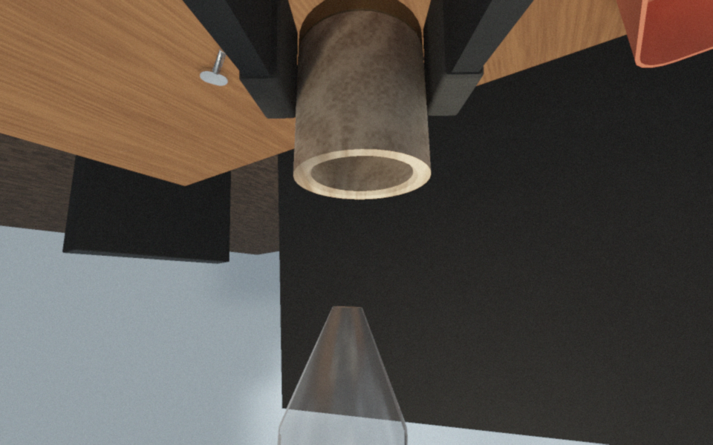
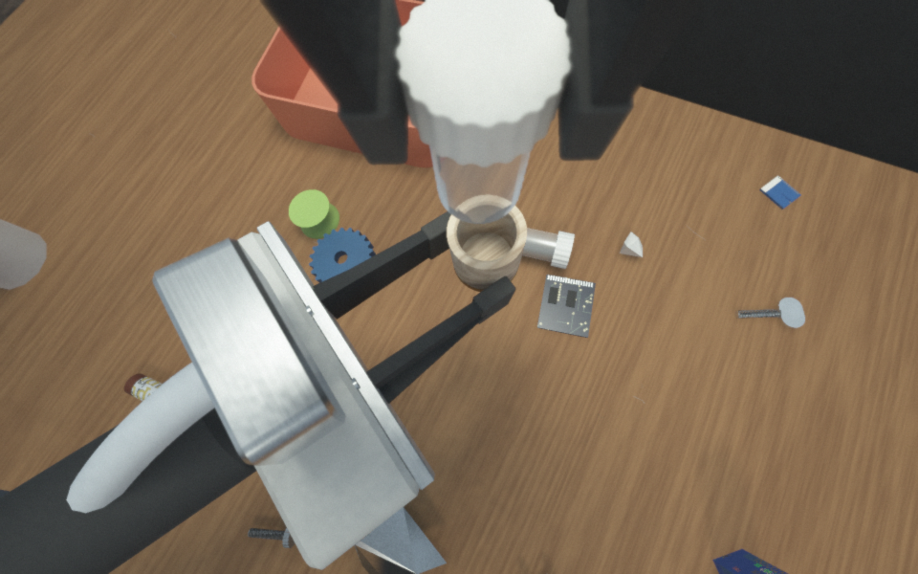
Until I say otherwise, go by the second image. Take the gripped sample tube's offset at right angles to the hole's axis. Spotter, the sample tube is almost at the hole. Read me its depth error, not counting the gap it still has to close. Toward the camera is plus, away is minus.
+6 mm
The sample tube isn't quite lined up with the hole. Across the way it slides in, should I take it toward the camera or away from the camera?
away
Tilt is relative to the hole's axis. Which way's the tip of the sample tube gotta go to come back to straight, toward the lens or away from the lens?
Toward
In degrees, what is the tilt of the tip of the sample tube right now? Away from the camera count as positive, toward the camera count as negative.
+2°
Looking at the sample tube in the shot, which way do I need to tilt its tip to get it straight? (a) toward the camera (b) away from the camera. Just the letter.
a
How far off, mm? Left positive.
3 mm
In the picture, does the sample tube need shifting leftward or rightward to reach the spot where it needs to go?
It needs shifting rightward.
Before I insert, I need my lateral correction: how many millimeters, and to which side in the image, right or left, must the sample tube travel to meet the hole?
3 mm, right
